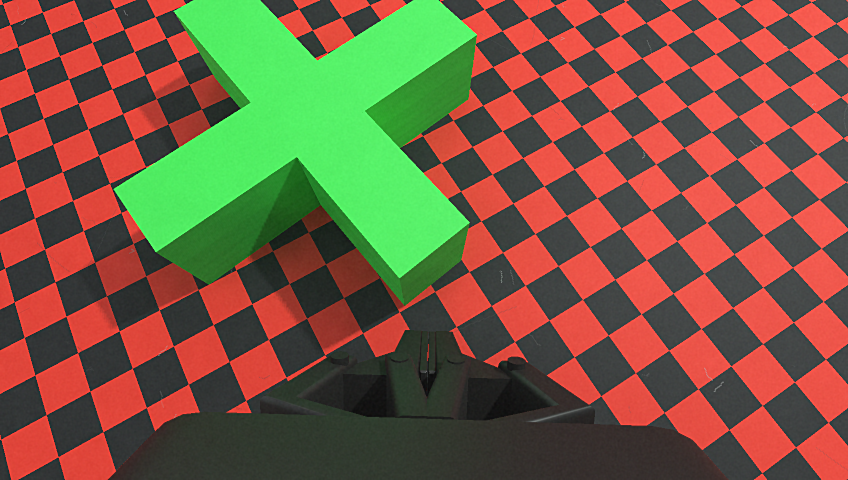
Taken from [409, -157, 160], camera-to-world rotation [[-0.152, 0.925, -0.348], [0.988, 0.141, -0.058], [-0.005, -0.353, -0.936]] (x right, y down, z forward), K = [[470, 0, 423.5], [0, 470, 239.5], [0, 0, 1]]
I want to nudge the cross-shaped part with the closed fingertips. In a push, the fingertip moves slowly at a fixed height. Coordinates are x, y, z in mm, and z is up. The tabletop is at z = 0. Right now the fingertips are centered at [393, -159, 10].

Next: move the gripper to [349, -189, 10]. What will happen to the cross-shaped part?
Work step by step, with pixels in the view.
The push goes from [427, 363] to [359, 219].
In the view, it goes mostly up.
The center of mass is at [319, 137]. Projected to the push's height, it's at [323, 148].
The push's line passes through the center of mass.
Pushing up, through the center of mass, slides it with almost no turn.
Answer: It slides along with almost no turn.

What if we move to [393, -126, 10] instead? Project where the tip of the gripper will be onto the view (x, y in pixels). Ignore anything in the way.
[533, 380]

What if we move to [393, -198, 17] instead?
[298, 340]

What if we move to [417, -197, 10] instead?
[289, 425]

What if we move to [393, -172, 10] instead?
[385, 356]

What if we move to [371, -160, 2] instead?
[432, 298]
